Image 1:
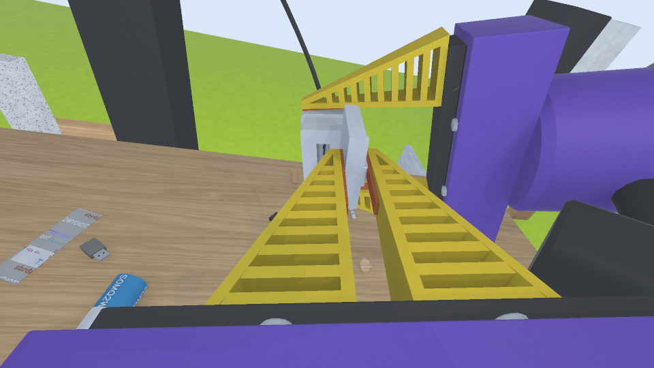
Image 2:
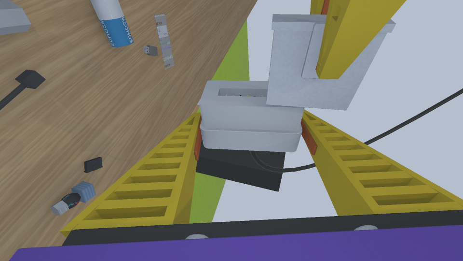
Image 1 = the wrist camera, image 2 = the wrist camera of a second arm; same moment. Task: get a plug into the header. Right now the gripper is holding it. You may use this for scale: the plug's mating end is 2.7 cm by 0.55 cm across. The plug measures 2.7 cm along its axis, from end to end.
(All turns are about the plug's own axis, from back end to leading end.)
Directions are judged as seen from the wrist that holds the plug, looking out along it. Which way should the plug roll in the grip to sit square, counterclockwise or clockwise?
Counterclockwise
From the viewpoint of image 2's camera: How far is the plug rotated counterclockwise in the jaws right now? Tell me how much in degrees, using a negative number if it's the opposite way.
-4
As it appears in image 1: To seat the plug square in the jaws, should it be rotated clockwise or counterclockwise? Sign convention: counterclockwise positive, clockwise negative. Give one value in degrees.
4
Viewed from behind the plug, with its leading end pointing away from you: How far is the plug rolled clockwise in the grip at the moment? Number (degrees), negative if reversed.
4
